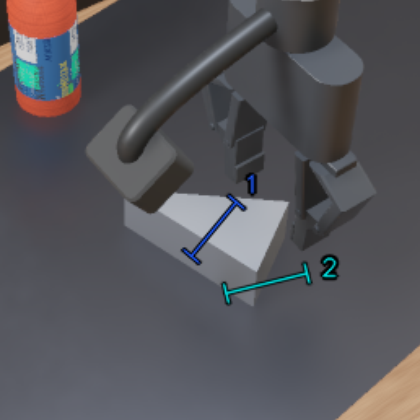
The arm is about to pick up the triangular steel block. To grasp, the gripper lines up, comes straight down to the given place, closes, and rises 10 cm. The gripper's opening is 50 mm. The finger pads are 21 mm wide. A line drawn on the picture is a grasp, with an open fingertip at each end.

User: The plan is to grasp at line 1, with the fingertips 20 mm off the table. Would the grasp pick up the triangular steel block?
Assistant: Yes.
